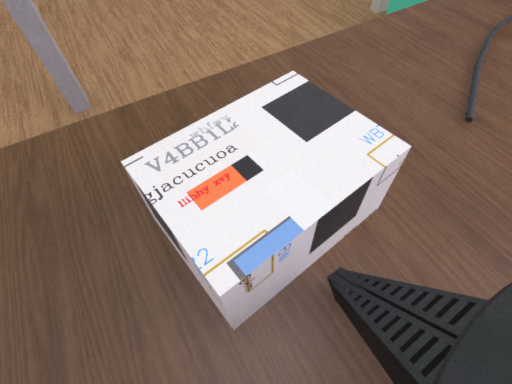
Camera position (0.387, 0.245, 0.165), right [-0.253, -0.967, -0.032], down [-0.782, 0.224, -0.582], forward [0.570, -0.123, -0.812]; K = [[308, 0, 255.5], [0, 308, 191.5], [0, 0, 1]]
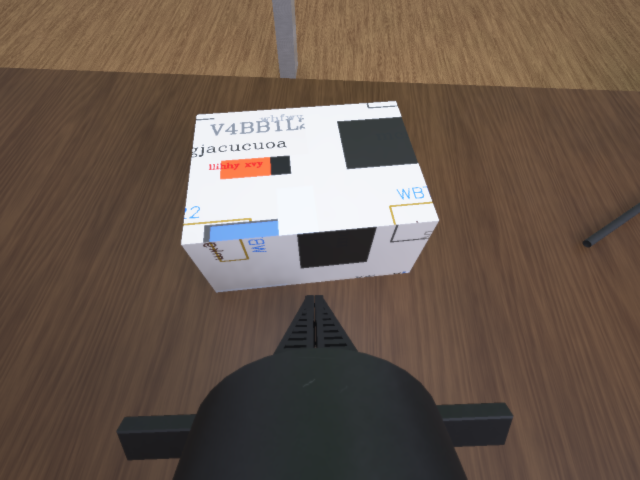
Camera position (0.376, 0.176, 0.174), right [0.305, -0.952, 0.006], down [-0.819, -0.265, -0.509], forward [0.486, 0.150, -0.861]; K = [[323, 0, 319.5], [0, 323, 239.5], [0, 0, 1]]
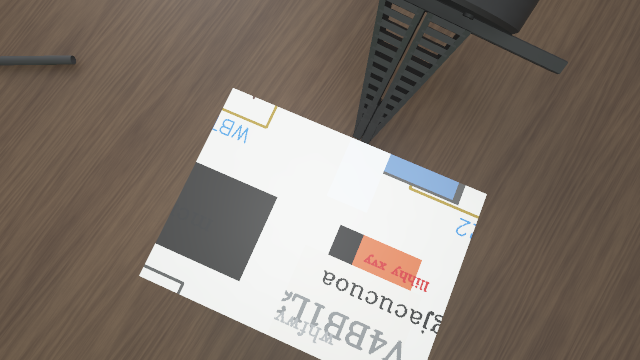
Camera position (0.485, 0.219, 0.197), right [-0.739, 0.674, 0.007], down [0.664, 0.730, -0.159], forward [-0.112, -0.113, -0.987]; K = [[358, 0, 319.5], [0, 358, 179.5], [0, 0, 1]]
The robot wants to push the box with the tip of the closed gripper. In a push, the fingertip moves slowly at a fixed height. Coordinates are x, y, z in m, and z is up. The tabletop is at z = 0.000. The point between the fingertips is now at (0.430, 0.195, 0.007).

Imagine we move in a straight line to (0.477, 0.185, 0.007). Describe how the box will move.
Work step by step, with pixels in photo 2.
The push goes from (314, 308) to (354, 240).
In photo 2, it goes mostly up.
The center of mass is at (306, 196). Projected to the push's height, it's at (307, 217).
The push's line passes right of the center of mass.
Pushing up, right of the center of mass, turns it counterclockwise.
Answer: It slides, and turns counterclockwise by about 20° (seen from above).

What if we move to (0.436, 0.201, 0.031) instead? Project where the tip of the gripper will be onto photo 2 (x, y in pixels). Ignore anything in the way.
(305, 275)
